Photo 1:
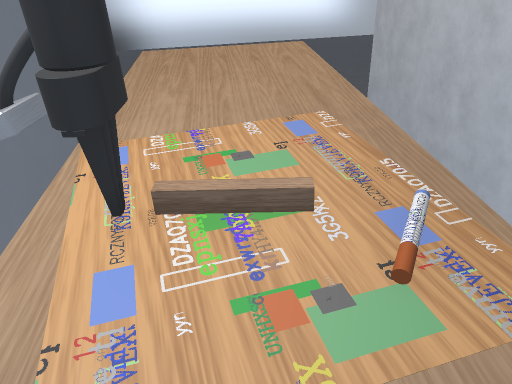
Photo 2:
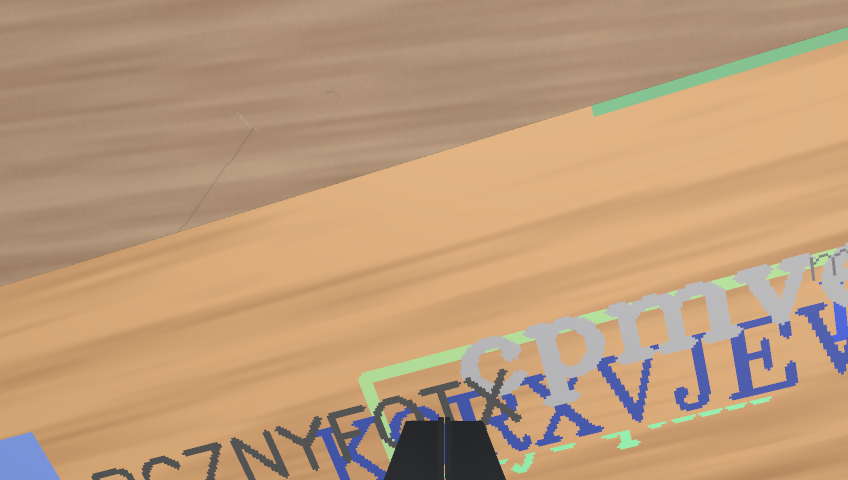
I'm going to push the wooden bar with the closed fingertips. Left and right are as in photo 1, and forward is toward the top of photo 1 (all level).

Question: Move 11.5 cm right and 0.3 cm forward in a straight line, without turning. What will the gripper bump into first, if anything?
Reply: The wooden bar
